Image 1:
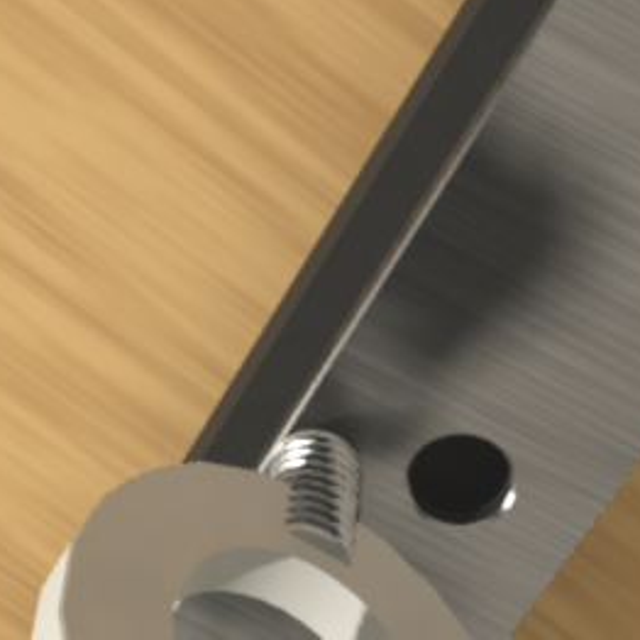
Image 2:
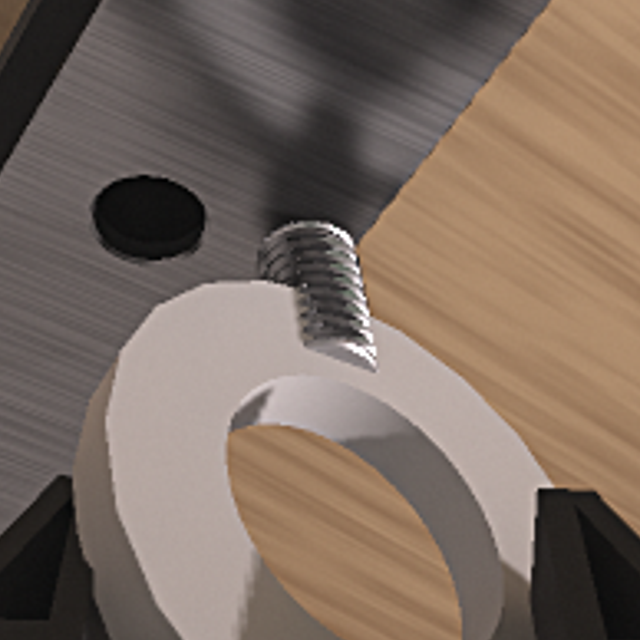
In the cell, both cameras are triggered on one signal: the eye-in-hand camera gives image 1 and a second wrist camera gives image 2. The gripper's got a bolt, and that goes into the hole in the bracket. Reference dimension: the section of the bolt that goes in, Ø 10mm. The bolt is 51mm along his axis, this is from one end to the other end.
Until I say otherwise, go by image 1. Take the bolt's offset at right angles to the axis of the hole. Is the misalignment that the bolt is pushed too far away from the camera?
No

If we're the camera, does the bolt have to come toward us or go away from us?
away from us

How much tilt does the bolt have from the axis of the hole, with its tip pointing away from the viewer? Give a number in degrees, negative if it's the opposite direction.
-3

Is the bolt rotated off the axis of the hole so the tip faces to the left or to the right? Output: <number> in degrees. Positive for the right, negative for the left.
6
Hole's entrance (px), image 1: (460, 482)
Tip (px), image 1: (316, 467)
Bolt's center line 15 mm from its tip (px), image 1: (302, 567)
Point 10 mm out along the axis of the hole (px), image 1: (473, 542)
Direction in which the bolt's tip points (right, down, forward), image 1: [0.17, -0.32, 0.93]
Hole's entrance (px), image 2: (148, 221)
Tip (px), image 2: (306, 258)
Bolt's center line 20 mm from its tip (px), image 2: (331, 430)
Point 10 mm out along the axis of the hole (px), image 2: (136, 302)
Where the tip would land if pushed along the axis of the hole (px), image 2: (306, 244)
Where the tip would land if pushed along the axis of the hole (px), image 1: (316, 458)

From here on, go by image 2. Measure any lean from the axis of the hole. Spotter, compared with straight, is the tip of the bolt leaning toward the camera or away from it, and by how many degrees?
Away from the camera, 4°
